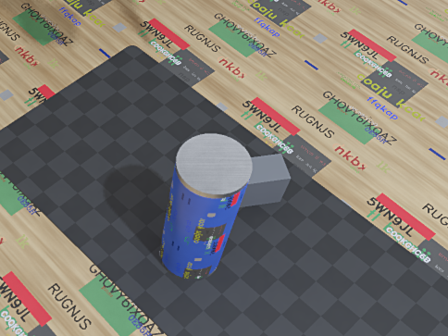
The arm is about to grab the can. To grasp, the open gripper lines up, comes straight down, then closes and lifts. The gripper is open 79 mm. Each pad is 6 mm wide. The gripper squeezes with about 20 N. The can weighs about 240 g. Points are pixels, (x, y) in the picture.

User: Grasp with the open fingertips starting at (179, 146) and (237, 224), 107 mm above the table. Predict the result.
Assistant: It's held firmly, and lifts cleanly.
